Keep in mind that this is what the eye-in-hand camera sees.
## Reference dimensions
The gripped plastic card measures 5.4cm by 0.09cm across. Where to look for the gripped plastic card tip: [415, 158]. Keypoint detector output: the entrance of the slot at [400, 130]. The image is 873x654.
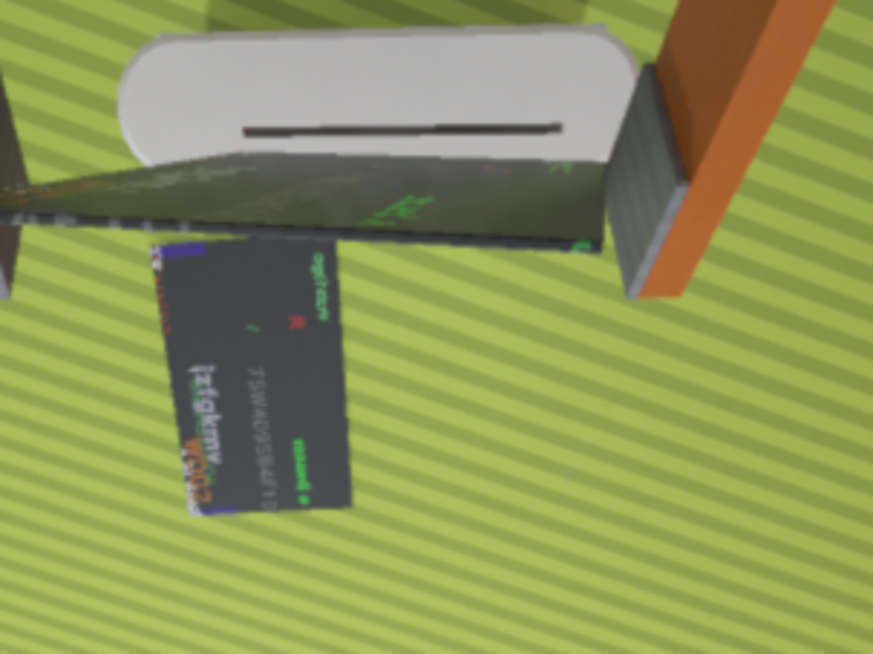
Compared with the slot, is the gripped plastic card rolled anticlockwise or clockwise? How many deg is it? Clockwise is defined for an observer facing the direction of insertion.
clockwise, 1 degree

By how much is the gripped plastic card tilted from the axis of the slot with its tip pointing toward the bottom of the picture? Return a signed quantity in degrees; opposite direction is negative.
2

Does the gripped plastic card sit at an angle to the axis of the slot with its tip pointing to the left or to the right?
right

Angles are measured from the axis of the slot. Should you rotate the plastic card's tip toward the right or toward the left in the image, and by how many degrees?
Toward the left, 11°

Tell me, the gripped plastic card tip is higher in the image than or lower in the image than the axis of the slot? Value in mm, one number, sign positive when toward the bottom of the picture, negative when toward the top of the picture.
1.8

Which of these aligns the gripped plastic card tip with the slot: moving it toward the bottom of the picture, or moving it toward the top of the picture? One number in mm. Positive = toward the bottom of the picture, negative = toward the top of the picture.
-1.8
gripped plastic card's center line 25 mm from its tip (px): [381, 170]
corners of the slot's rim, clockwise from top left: [245, 126], [560, 123], [558, 134], [246, 138]
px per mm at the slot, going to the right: 5.8

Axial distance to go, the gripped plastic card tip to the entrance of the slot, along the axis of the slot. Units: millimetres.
Can't tell exactly when looking along the axis: probably 19 to 38 mm. A look from the side would settle it.
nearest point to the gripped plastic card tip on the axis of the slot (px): [402, 145]
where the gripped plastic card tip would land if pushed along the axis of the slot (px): [411, 141]
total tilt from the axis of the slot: 11 degrees
